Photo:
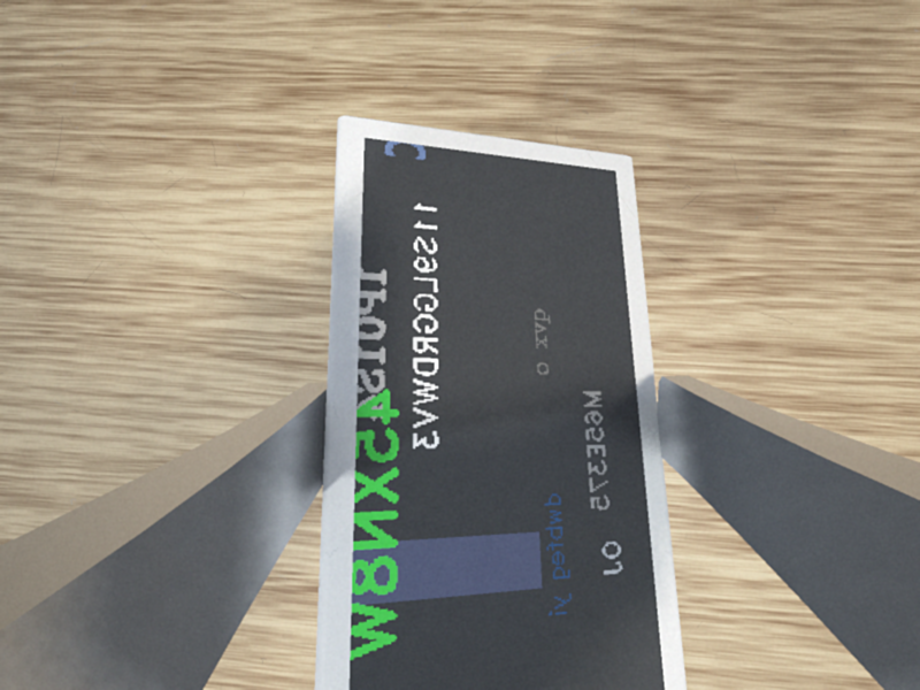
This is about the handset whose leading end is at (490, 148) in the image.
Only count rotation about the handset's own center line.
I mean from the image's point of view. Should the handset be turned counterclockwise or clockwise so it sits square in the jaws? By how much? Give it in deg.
15° counterclockwise
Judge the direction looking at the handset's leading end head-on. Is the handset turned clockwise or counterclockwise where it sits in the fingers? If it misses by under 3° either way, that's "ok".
Counterclockwise
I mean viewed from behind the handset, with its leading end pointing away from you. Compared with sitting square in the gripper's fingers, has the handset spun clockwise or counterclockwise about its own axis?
Clockwise
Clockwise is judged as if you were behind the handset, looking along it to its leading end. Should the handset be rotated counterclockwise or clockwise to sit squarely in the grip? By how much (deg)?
15° counterclockwise
